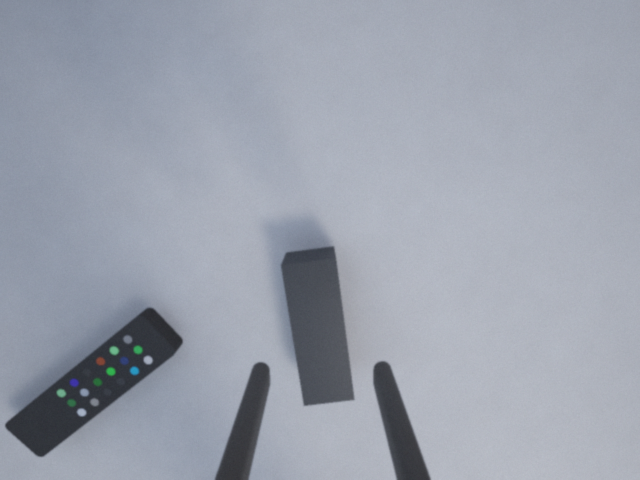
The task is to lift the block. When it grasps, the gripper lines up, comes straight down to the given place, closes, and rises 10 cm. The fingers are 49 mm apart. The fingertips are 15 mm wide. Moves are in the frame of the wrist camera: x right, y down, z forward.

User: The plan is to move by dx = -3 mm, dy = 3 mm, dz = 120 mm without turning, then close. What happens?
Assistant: It's held firmly, and lifts cleanly.

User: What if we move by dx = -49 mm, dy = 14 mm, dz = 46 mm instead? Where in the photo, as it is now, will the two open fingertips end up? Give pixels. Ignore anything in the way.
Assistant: (201, 368) and (281, 368)

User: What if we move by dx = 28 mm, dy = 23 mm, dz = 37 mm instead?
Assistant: (326, 390) and (410, 389)
